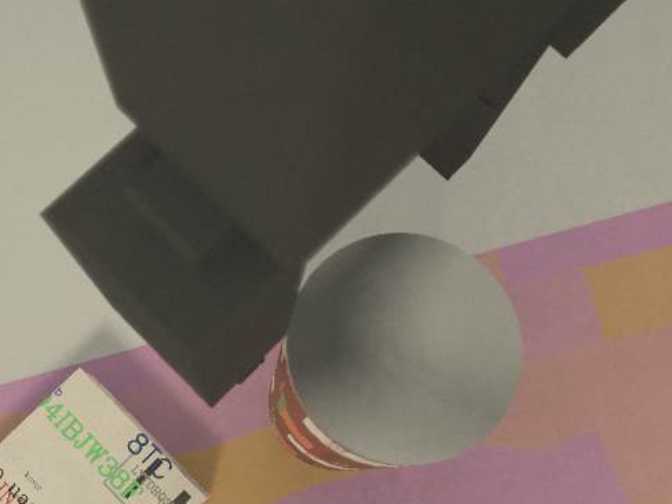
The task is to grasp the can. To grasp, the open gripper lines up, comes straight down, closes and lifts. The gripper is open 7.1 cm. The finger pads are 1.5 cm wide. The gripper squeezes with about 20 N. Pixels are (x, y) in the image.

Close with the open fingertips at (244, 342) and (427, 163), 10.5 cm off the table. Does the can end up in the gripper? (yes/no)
no
